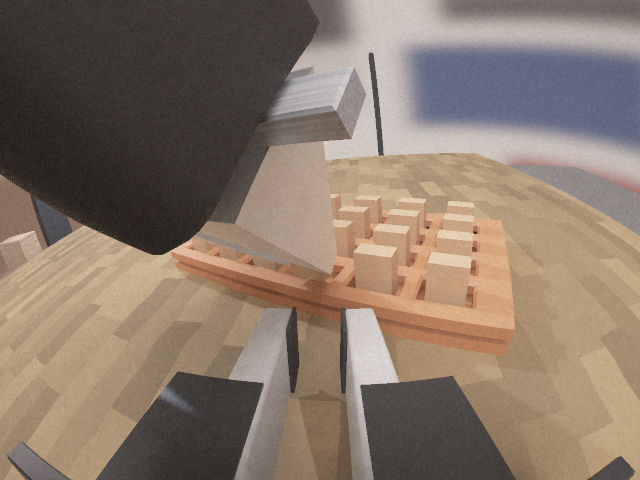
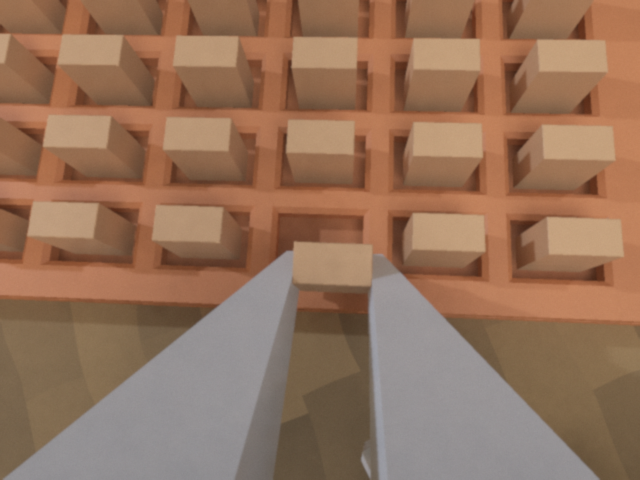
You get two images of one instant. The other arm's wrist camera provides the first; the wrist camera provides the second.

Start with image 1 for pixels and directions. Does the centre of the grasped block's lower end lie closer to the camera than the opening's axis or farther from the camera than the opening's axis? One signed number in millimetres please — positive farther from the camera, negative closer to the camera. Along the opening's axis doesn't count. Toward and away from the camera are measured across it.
-10.7

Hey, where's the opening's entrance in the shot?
(316, 268)

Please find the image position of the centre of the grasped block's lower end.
(313, 273)

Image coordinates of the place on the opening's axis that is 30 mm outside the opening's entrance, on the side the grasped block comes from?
(308, 212)

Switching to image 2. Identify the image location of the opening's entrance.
(319, 240)

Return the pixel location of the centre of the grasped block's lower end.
(334, 274)

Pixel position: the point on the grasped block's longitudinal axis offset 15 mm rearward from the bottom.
(333, 268)

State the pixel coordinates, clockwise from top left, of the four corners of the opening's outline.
(277, 211), (364, 214), (362, 271), (273, 268)

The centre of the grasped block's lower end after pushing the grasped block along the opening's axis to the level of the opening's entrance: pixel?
(335, 276)

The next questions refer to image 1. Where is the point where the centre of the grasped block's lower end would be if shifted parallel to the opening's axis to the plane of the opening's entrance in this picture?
(314, 279)
